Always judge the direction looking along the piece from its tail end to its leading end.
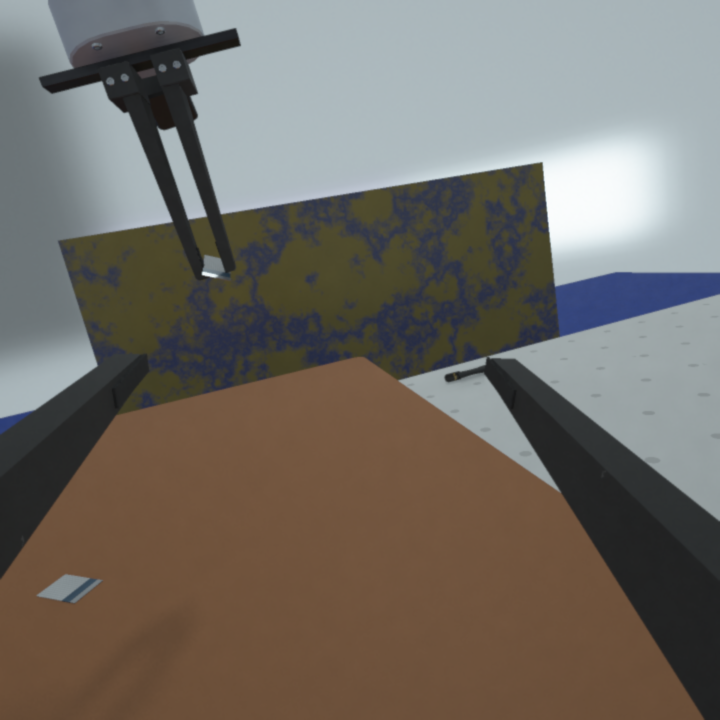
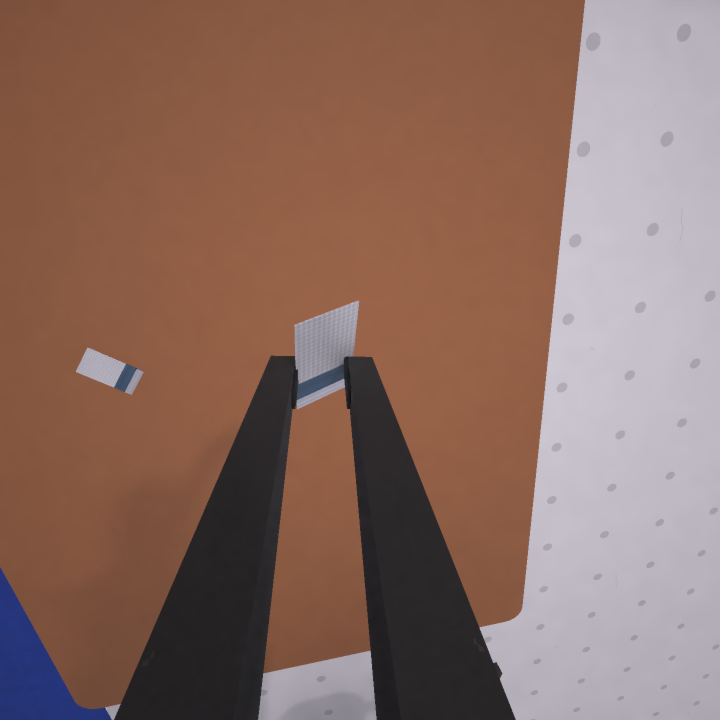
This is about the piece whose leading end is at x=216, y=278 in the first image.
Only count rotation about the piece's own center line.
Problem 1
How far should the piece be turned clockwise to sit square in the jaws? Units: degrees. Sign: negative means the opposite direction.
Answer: 31
